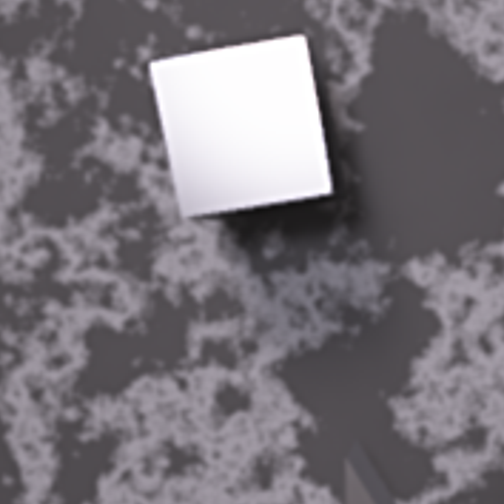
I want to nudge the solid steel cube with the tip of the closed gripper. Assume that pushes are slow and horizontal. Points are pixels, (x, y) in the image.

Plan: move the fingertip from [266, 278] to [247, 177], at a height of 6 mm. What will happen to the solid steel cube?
It slides, and turns clockwise by about 10° (seen from above).
